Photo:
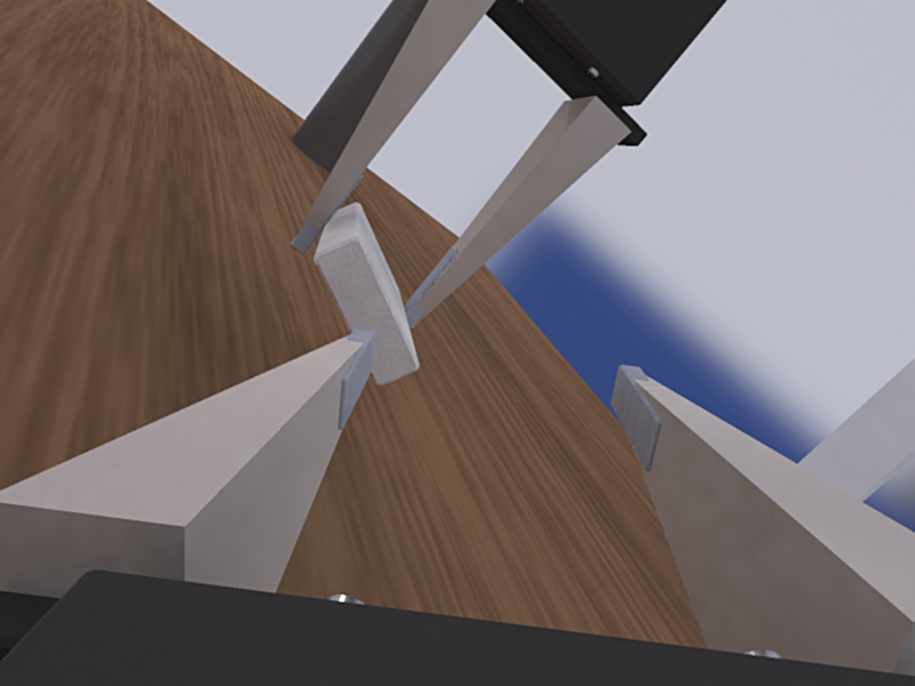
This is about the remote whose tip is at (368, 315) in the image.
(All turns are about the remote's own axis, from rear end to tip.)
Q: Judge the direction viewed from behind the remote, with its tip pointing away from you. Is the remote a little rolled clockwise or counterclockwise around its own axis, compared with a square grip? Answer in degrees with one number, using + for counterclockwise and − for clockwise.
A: 28
